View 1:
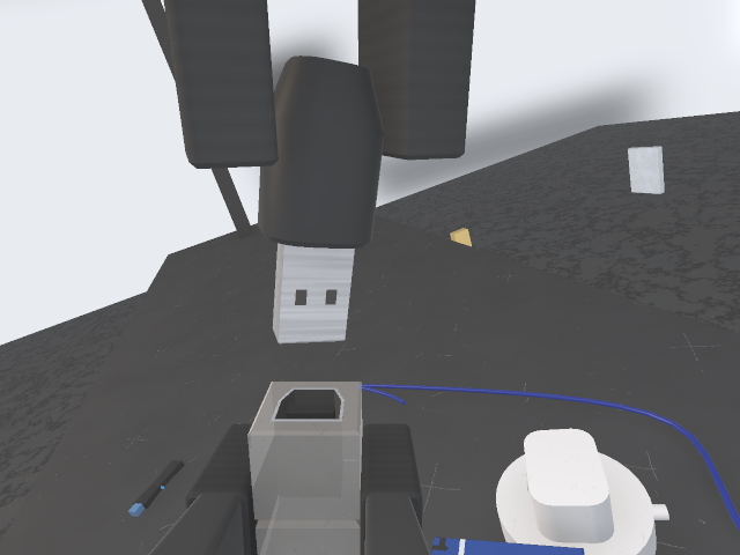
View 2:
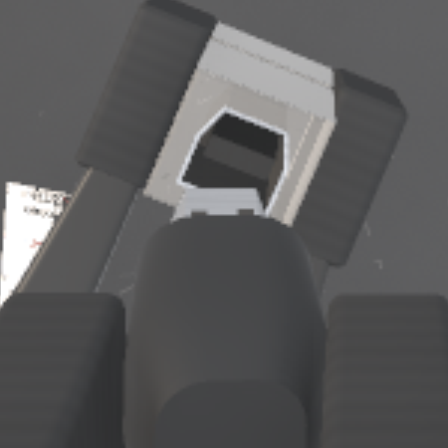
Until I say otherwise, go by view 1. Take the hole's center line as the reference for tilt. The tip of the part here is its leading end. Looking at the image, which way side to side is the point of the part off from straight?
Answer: Left
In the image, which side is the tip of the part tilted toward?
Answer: Left
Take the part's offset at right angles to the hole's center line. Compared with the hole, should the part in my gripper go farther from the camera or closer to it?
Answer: It should go farther from the camera.
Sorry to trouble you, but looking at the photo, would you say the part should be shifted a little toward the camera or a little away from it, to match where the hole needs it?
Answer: away
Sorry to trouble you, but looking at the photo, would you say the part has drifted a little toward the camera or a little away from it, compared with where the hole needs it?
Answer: toward
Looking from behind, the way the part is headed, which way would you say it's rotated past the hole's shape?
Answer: Counterclockwise.
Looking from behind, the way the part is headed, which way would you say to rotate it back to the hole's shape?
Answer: Clockwise.
